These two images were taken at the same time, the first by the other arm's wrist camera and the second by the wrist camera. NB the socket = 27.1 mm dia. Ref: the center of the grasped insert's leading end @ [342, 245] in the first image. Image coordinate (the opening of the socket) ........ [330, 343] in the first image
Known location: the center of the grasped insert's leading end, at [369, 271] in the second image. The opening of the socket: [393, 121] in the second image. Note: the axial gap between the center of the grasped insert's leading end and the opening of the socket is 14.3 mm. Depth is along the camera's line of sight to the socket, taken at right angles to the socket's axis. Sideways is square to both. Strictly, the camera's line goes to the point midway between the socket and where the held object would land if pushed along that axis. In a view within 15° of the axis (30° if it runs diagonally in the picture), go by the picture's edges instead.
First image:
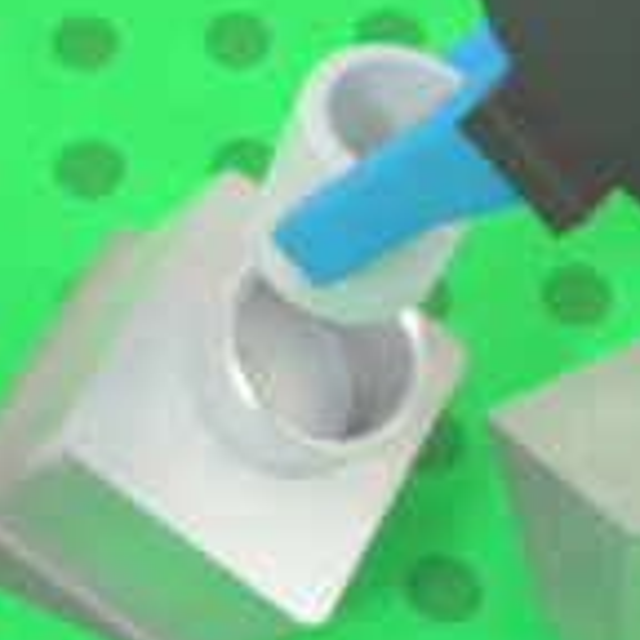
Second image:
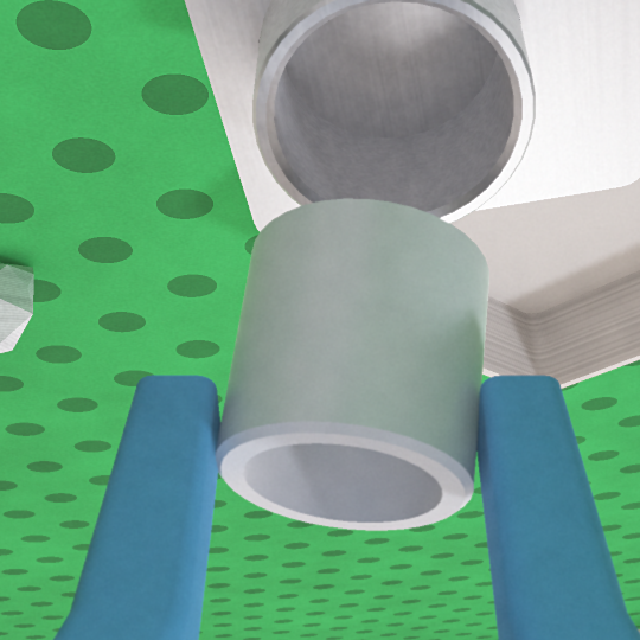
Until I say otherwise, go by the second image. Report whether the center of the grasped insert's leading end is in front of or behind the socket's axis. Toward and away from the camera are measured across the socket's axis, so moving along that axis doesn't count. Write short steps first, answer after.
The second image: leading end at [369, 271], socket at [393, 121]
The first image: leading end at [342, 245], socket at [330, 343]
Let g be the gap along the axis, d the offset away from the second image's camera, and s the offset to the right in the second image
s ≈ -3.3 mm
In the second image it looks 15.8 mm out along the axis: 0.51 g + 0.86 d + 0.02 s = 15.8
In the first image it looks 8.2 mm out along the axis: 0.55 g - 0.23 d - 0.8 s = 8.2
Solving: g = 14.3 mm, d = 10.0 mm
Final answer: behind
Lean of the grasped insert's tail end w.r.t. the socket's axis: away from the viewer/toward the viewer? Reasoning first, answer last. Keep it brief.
If it were straight, the grasped insert would be seen about 38° from end-on
It's seen about 57° from end-on
Its tail end leans 57 - 38 = 19° away from the viewer, so its leading end points toward the viewer
Final answer: away
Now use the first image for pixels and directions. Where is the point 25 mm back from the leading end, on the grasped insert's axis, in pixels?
[401, 122]
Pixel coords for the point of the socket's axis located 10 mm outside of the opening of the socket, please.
[365, 322]
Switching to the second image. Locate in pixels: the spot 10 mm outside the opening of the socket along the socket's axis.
[396, 171]
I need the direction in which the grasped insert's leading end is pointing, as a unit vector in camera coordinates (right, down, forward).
[0.12, -0.90, 0.42]
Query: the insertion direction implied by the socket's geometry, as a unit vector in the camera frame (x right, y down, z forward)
[0.00, -0.72, 0.70]
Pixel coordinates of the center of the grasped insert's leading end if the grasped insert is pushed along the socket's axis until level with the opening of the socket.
[368, 196]
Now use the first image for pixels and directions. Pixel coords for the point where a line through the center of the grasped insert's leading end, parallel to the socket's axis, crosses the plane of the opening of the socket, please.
[293, 279]
